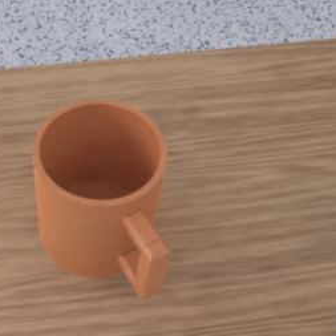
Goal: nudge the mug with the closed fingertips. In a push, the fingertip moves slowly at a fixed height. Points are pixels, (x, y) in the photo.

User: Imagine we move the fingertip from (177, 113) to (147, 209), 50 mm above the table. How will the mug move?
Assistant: It slides, and turns clockwise by about 30° (seen from above).
